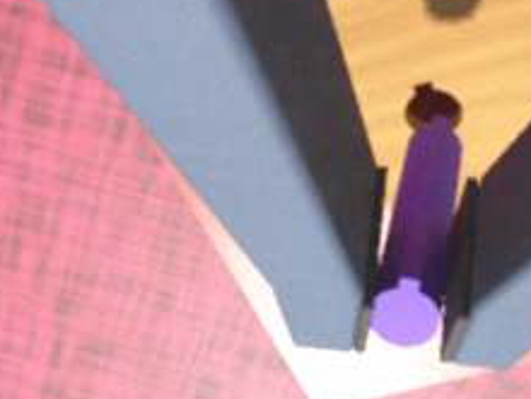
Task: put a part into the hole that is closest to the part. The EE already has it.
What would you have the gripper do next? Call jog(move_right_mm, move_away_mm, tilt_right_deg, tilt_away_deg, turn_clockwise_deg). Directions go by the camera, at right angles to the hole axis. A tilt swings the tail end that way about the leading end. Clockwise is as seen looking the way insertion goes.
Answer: jog(-0.2, 2.8, 4, 7, -27)
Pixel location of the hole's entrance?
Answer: (433, 113)
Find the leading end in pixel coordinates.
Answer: (435, 149)
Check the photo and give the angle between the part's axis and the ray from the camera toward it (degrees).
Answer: 26
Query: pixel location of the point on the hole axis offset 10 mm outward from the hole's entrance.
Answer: (433, 149)
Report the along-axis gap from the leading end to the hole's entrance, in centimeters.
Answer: 1.41
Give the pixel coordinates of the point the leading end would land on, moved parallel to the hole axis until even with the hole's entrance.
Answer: (435, 97)
